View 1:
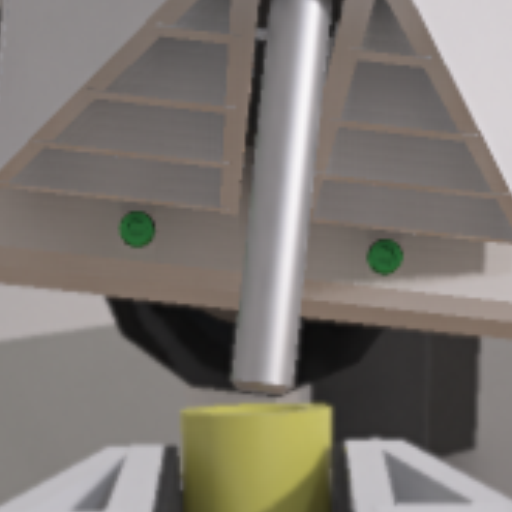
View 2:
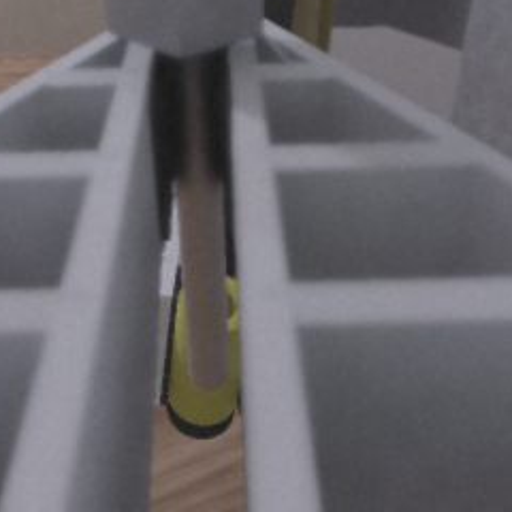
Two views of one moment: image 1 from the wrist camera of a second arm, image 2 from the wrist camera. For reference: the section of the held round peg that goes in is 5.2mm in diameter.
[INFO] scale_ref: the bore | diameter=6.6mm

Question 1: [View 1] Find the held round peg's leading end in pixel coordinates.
[261, 391]

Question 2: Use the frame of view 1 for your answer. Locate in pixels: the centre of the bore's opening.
[255, 408]

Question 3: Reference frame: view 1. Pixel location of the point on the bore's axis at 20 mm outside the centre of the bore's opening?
[247, 128]

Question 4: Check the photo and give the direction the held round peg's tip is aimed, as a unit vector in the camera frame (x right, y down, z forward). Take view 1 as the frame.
[-0.10, 0.99, -0.02]

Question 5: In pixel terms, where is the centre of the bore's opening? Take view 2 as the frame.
[215, 301]

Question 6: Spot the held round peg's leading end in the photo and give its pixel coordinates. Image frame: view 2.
[209, 374]

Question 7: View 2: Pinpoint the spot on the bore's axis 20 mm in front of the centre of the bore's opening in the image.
[229, 191]

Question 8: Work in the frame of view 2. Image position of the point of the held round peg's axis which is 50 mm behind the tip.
[192, 56]

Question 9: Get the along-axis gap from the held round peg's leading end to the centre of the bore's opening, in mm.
0.5 mm

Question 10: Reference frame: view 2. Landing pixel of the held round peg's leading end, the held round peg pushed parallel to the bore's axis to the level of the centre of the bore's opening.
[209, 377]

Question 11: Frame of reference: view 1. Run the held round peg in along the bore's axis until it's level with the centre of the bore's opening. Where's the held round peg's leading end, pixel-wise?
[261, 397]

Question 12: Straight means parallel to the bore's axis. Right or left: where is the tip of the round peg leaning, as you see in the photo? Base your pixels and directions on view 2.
right

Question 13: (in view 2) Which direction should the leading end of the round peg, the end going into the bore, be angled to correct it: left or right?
left

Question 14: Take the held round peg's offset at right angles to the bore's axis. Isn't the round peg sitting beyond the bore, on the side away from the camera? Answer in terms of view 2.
No

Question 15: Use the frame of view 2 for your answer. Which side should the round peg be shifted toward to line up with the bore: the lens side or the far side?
the far side

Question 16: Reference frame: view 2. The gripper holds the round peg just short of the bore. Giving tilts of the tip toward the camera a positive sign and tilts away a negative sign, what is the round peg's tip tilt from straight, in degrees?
-7°

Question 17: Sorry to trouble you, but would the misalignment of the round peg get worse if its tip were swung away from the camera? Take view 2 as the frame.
Yes
